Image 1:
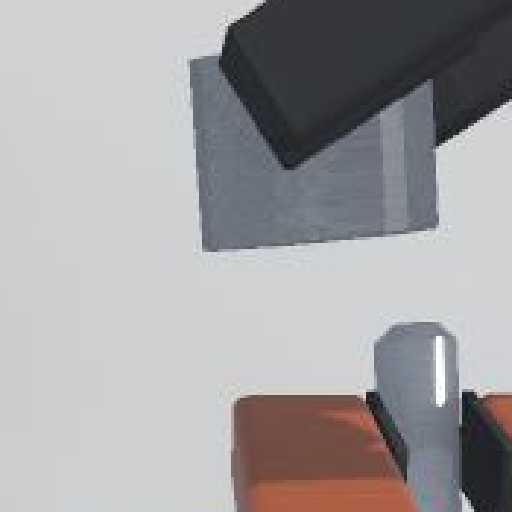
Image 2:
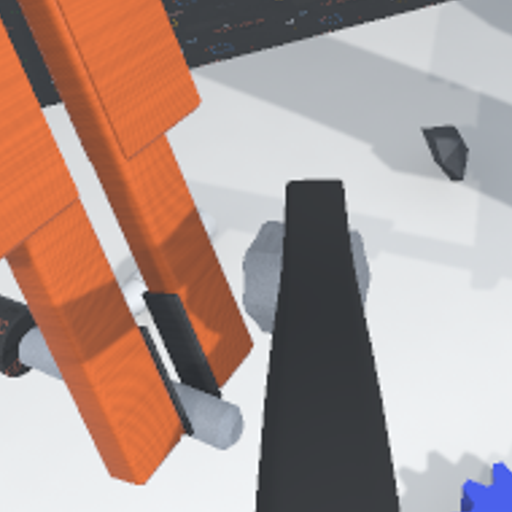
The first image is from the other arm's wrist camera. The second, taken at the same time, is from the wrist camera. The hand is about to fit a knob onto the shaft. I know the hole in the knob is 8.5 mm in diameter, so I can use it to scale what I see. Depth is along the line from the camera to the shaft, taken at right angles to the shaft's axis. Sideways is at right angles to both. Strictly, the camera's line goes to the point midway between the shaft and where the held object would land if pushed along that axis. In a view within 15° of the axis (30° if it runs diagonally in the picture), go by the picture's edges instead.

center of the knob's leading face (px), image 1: [316, 240]
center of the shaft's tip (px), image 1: [415, 324]
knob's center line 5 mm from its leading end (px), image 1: [312, 180]
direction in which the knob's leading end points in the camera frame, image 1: [0.10, 0.98, 0.18]
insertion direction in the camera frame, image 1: [0.03, 1.00, 0.03]
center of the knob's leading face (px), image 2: [270, 275]
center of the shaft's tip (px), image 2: [237, 431]
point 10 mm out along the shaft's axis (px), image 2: [281, 449]
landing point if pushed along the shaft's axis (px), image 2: [248, 268]
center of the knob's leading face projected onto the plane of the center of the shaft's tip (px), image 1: [317, 299]
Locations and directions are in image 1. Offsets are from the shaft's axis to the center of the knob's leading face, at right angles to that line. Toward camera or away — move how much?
30 mm away from the camera.
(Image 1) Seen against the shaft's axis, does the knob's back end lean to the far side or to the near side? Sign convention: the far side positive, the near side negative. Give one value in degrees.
-9
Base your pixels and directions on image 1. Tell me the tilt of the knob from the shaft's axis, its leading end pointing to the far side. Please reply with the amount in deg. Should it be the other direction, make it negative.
9
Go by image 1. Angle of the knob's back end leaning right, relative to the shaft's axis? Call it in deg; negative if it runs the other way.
-2
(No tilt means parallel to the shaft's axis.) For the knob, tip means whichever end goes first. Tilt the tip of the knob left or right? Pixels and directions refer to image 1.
Left
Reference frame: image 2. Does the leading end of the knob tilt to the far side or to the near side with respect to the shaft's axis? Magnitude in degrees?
far side, 5°
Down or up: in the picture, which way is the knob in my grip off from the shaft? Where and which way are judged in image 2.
up
